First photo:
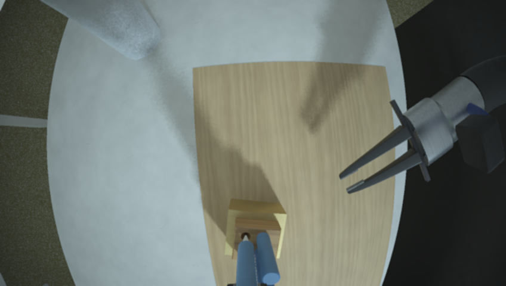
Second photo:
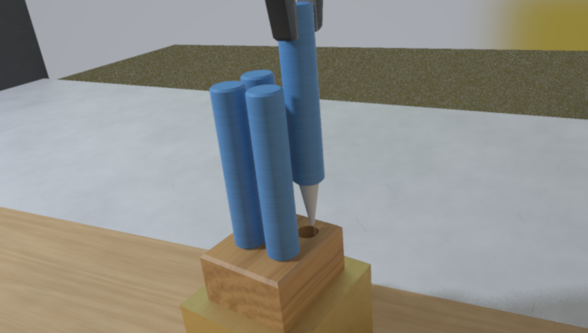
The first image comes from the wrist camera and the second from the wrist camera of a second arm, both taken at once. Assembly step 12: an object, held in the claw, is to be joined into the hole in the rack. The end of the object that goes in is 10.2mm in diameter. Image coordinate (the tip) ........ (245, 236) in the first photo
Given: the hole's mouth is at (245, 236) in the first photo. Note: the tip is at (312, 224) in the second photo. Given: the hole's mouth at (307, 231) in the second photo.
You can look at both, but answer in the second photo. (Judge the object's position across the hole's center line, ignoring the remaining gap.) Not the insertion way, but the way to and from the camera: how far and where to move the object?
1.6 mm farther from the camera
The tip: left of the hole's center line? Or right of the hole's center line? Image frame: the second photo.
right
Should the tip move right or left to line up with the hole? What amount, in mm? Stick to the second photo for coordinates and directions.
2.7 mm left
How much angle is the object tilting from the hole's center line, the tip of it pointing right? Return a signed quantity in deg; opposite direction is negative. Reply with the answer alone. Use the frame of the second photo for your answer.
-0.1
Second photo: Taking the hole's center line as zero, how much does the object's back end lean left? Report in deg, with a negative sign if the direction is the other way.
-0.1
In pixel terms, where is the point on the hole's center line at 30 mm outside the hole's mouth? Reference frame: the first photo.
(245, 249)
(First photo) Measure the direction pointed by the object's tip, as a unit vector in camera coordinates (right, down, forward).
[-0.04, -0.01, 1.00]
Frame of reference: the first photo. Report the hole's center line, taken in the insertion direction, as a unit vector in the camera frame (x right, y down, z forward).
[-0.04, -0.01, 1.00]
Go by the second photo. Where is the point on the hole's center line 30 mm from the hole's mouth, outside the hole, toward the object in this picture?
(302, 177)
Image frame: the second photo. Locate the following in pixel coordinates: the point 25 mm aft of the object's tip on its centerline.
(308, 178)
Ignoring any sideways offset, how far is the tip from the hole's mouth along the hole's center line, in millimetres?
5.0 mm
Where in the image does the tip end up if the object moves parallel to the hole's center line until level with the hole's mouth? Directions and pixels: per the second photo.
(313, 233)
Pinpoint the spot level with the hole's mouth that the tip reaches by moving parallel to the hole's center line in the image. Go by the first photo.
(245, 234)
